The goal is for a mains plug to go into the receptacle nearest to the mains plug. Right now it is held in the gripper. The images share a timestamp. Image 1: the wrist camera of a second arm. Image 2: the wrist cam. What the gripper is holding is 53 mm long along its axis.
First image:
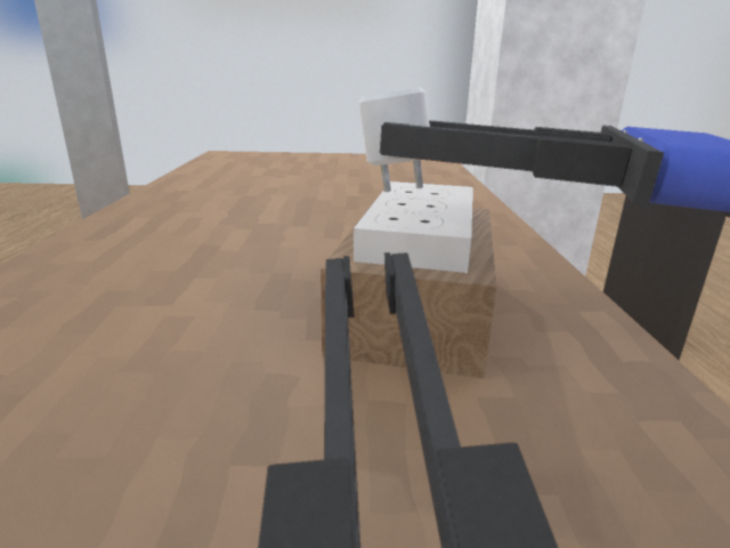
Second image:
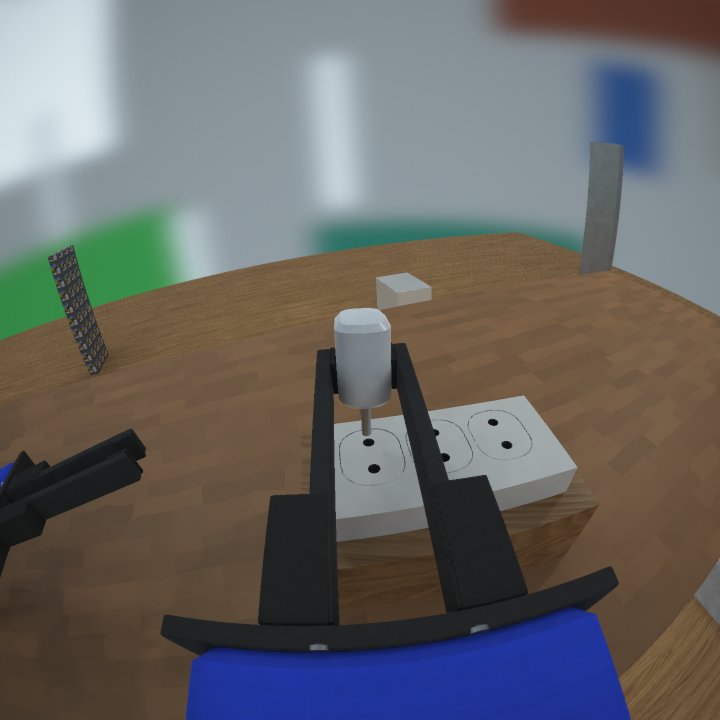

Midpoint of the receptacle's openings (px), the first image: (409, 220)
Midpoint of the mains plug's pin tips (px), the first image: (403, 190)
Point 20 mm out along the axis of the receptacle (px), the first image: (411, 186)
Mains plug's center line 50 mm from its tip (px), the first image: (392, 98)
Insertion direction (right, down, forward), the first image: [-0.02, 0.92, 0.39]
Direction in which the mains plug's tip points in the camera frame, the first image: [0.15, 0.94, 0.31]
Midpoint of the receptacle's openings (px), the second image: (371, 455)
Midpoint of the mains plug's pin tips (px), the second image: (365, 424)
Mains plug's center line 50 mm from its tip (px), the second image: (361, 323)
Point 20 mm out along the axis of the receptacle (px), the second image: (369, 426)
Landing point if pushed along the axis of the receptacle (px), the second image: (367, 450)
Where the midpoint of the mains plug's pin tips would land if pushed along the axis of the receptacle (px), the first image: (402, 220)

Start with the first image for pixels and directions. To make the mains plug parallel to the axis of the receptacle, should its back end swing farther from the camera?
No

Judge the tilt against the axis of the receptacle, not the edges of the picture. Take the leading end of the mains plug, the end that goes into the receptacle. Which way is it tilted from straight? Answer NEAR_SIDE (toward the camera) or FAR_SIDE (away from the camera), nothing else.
NEAR_SIDE

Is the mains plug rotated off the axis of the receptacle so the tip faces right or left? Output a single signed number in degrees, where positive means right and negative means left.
10

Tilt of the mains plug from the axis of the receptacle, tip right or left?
Right

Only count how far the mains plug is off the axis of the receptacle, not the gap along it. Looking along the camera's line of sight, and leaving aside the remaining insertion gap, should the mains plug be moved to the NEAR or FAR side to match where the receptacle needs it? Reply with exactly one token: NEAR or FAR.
FAR

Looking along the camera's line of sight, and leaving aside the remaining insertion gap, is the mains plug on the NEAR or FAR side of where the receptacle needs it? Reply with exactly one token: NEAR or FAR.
NEAR

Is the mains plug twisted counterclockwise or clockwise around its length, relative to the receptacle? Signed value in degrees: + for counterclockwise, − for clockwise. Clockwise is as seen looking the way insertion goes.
-4
